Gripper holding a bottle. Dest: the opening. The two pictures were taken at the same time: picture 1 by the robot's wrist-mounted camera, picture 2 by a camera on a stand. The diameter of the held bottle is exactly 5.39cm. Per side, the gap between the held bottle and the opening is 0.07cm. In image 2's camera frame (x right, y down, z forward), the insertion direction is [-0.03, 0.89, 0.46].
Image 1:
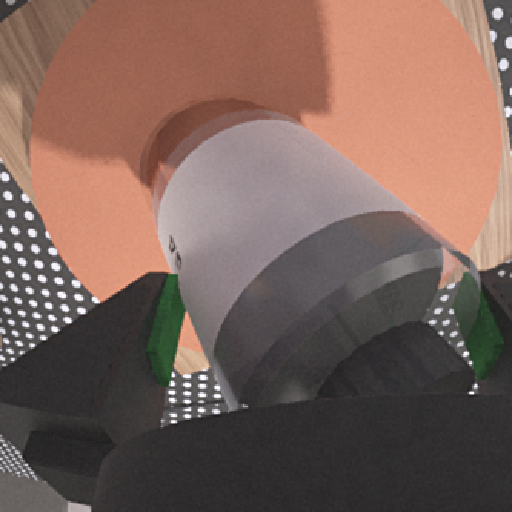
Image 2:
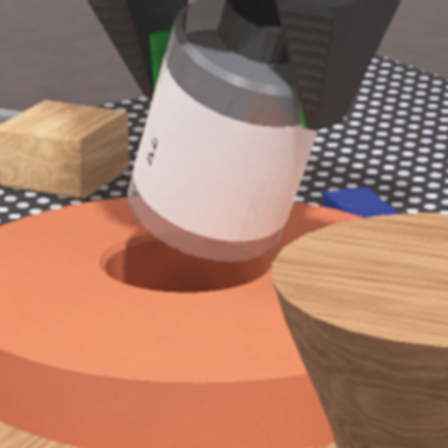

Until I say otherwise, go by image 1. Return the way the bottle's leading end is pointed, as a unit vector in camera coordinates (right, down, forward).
[-0.44, -0.52, 0.73]
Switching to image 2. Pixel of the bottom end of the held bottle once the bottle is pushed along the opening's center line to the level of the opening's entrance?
(204, 262)
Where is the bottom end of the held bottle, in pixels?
(204, 214)
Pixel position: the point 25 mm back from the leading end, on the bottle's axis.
(223, 154)
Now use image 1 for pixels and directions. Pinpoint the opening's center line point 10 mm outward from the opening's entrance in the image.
(225, 195)
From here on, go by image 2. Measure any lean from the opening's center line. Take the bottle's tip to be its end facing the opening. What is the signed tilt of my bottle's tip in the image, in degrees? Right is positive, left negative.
-14°
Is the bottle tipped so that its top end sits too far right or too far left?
right
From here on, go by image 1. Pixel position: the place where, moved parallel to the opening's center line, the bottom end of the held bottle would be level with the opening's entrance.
(242, 169)
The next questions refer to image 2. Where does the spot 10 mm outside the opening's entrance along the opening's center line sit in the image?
(185, 233)
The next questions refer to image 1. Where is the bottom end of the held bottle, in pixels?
(241, 195)
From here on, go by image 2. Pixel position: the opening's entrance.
(185, 261)
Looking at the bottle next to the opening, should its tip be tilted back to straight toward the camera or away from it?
Its tip should be tilted back toward the camera.
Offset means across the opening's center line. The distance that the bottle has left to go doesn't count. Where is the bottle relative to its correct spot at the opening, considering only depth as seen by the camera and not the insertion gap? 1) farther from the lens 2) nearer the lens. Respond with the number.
2
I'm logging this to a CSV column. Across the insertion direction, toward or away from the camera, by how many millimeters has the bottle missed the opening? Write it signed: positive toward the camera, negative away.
0.9
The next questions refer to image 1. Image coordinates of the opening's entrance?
(227, 180)
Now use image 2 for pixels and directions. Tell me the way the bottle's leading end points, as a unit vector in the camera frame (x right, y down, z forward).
[-0.28, 0.70, 0.65]
